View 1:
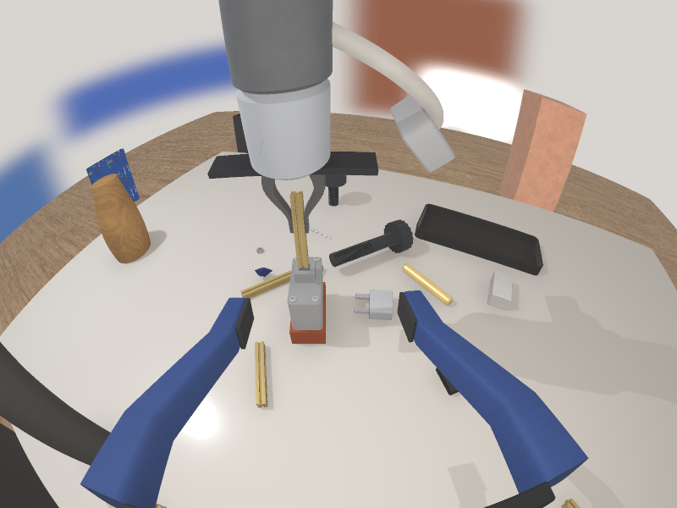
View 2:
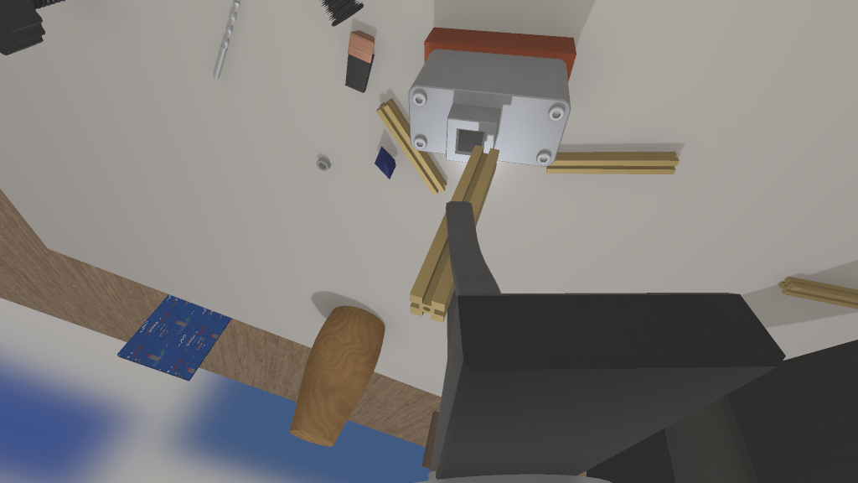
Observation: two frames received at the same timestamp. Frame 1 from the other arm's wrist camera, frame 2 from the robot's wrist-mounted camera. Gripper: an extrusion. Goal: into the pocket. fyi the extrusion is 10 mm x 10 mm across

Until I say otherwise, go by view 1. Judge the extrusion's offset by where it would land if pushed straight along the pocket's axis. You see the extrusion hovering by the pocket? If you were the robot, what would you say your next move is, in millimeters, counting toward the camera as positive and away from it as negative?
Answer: -7.7 mm
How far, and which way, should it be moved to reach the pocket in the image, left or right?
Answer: 1.2 mm right
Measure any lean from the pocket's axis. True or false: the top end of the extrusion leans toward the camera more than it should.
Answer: False
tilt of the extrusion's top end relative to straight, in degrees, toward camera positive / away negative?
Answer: -6°
